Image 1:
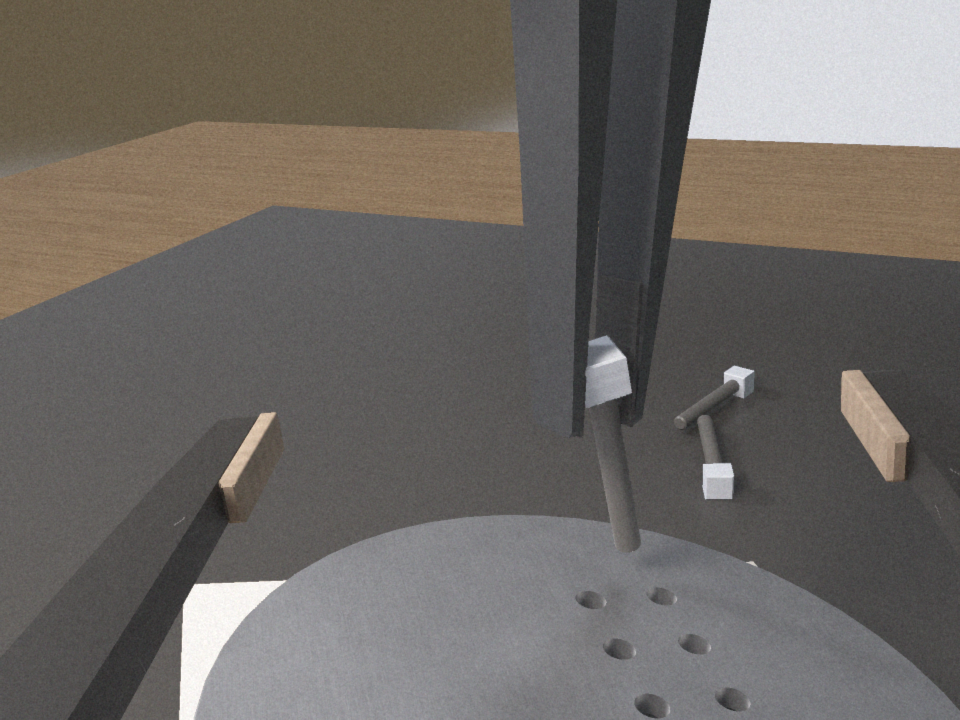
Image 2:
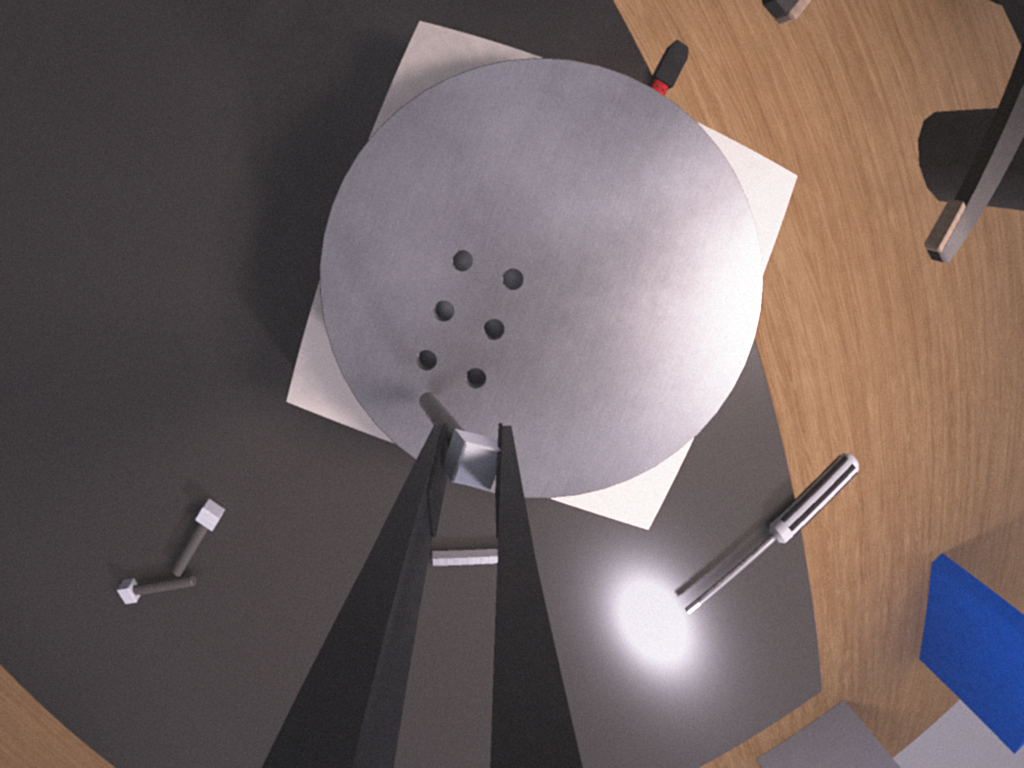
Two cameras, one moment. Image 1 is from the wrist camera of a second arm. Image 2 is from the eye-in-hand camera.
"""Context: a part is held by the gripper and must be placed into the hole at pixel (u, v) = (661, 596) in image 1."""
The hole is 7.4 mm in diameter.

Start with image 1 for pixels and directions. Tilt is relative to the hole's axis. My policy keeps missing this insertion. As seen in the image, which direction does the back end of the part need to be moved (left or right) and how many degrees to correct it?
Right, 15 degrees

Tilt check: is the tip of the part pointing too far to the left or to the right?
right

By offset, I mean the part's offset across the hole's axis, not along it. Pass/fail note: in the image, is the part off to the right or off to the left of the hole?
Off to the left

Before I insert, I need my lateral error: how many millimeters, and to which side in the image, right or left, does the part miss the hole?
10.3 mm, left

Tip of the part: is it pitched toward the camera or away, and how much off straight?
Away, 15°

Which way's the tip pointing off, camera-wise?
Away from the camera.

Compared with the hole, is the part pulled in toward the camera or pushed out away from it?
Pushed out

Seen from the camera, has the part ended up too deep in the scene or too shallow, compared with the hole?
Too deep
